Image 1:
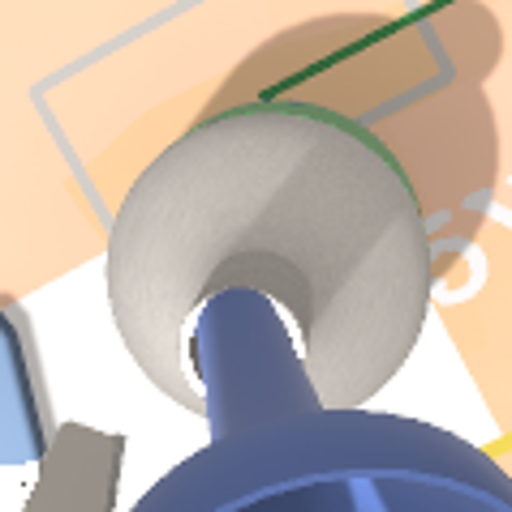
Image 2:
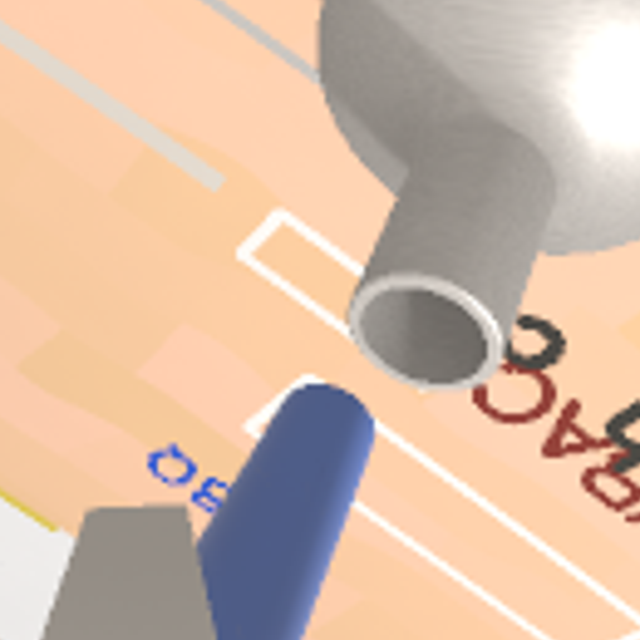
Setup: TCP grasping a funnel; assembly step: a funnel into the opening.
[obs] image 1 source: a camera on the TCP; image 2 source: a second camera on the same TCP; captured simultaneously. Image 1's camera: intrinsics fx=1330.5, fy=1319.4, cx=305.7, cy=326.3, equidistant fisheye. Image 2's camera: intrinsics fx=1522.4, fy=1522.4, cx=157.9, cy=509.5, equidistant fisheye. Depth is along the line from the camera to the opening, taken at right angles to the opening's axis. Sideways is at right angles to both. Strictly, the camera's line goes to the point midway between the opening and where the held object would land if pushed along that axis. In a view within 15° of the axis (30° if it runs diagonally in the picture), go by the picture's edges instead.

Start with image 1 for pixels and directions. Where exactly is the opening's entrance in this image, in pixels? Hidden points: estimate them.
[241, 350]
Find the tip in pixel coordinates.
[238, 326]
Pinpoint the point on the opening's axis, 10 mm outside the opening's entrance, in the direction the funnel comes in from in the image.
[234, 369]
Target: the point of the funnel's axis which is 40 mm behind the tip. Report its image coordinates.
[281, 474]
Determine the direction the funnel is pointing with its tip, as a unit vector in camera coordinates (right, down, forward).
[-0.16, -0.40, 0.90]
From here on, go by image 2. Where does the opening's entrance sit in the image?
[423, 336]
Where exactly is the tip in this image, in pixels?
[326, 426]
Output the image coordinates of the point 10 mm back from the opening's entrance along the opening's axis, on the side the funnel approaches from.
[398, 398]
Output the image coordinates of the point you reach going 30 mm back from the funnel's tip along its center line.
[244, 596]
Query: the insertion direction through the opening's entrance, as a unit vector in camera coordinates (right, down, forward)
[0.38, -0.75, 0.53]
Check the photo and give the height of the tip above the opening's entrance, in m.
0.0144 m
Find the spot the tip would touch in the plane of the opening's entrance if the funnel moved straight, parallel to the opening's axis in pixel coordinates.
[365, 337]
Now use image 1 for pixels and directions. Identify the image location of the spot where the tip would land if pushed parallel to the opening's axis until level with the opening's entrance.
[247, 302]
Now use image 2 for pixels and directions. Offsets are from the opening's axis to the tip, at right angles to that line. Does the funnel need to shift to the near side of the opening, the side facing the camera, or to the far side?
near
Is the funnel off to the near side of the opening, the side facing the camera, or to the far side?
far
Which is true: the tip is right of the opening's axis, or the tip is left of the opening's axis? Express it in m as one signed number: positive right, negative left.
-0.0062
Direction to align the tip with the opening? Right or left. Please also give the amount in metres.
right, 0.0062 m
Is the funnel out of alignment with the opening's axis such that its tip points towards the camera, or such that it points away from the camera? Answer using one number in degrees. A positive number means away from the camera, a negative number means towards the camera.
15
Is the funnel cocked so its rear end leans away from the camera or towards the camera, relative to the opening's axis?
towards
